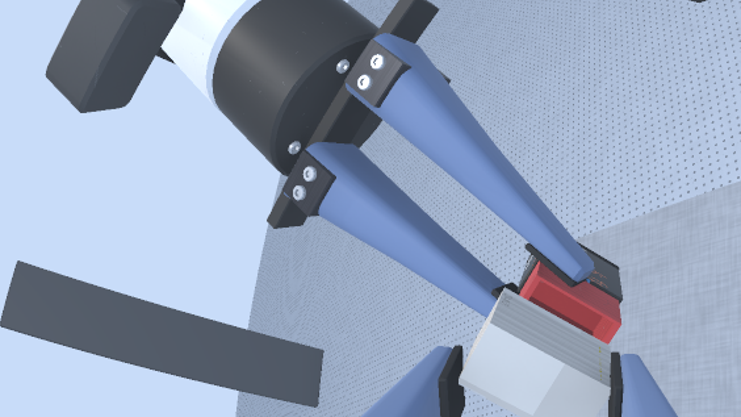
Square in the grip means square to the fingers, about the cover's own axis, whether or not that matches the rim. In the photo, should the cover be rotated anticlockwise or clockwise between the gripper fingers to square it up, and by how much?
It should be rotated 28.3° anticlockwise between the fingers.

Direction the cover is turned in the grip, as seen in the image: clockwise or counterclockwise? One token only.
clockwise

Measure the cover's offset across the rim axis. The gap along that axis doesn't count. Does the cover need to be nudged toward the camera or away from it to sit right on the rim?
Toward it

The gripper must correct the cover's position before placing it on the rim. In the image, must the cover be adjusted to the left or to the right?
To the right
